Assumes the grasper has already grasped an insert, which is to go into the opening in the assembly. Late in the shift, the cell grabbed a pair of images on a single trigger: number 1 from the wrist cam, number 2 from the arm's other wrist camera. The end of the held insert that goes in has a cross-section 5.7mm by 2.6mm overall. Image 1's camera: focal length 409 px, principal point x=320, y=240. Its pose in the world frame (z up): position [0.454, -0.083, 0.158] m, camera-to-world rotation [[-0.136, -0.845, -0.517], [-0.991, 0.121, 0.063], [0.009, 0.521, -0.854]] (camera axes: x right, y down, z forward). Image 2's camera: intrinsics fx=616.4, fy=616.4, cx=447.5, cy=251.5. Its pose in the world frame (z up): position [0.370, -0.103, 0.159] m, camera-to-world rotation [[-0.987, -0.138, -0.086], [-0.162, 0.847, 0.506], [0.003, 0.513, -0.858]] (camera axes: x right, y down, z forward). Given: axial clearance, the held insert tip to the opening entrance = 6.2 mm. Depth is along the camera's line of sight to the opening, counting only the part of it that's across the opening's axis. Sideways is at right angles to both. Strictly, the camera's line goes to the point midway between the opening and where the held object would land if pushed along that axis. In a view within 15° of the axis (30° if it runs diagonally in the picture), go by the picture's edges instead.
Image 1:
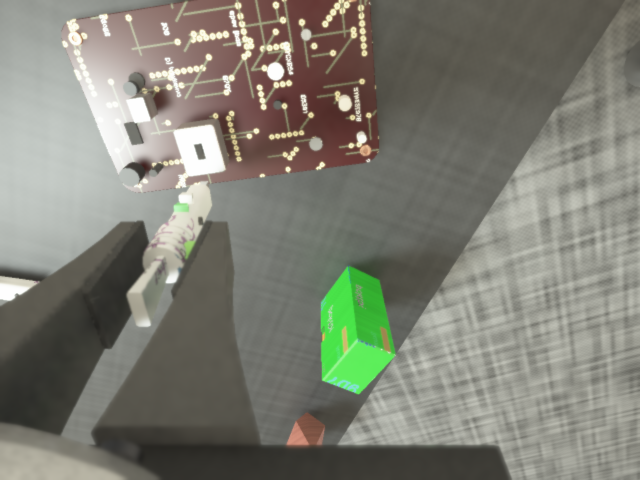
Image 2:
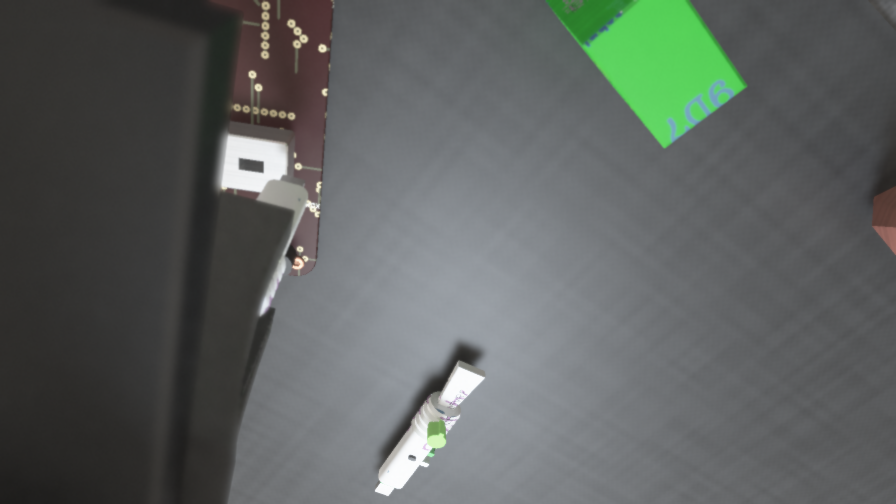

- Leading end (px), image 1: x=205, y=188
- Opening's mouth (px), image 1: x=199, y=151
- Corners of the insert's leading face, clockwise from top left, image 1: x=201, y=180, x=208, y=180, x=210, y=194, x=203, y=194
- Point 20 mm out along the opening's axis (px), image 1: x=185, y=172
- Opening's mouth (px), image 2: x=251, y=165
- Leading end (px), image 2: x=293, y=181
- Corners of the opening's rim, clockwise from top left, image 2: x=238, y=157, x=264, y=161, x=263, y=173, x=238, y=169
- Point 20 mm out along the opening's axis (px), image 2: x=227, y=199
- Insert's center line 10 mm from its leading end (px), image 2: x=284, y=199
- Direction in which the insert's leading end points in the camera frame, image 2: [0.00, -0.51, 0.86]
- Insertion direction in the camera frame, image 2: [0.00, -0.51, 0.86]
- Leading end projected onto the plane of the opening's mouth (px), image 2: x=298, y=171
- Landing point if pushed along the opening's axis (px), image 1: x=209, y=181

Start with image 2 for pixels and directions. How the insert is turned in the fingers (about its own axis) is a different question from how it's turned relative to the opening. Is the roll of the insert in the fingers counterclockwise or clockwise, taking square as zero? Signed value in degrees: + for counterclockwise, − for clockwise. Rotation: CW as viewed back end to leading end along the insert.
0.0

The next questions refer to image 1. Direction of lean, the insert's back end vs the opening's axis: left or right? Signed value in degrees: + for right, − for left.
0.2
